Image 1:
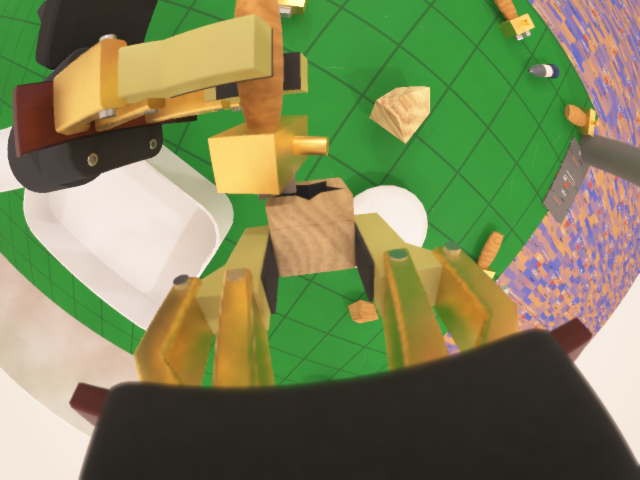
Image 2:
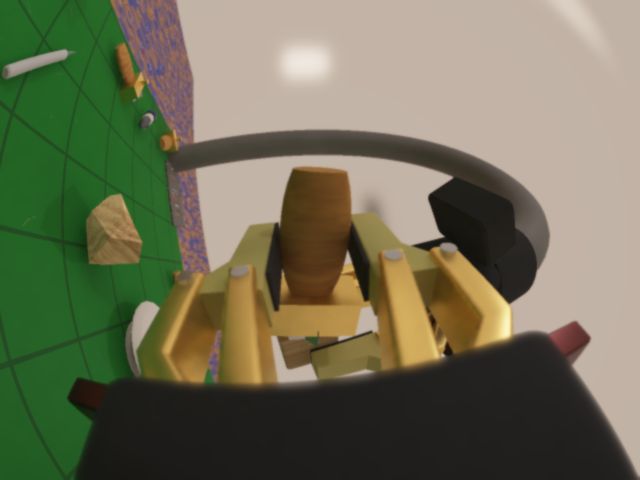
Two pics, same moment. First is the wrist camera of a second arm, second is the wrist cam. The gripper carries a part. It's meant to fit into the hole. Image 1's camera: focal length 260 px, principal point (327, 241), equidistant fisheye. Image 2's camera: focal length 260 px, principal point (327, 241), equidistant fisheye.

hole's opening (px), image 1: (307, 189)
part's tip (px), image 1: (270, 188)
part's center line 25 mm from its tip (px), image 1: (263, 112)
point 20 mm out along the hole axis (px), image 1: (301, 129)
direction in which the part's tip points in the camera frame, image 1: [0.01, 0.82, 0.57]
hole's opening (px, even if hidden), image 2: (301, 313)
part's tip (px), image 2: (308, 330)
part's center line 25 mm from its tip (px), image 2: (311, 281)
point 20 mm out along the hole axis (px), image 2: (296, 280)
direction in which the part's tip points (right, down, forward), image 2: [-0.09, 0.89, 0.44]
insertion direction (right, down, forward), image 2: [0.03, 0.84, 0.54]
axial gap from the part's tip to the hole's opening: 2 mm
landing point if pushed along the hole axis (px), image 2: (308, 333)
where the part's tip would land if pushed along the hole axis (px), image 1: (271, 194)
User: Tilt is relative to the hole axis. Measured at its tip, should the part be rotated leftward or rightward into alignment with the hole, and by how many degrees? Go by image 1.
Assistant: Rightward, 3°
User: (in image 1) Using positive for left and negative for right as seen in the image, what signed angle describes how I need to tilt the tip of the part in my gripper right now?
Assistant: -3°
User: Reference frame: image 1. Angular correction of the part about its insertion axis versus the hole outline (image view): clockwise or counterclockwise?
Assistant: counterclockwise
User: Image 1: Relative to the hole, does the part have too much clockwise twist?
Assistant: Yes.
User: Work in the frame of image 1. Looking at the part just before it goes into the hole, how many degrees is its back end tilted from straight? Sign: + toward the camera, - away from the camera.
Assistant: +9°
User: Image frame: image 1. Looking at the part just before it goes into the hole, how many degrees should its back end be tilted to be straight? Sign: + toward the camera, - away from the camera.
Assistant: -9°
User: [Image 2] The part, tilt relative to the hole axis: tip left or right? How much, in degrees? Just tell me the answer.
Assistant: left, 8°
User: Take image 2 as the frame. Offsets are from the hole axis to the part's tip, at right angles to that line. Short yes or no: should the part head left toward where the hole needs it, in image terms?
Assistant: Yes
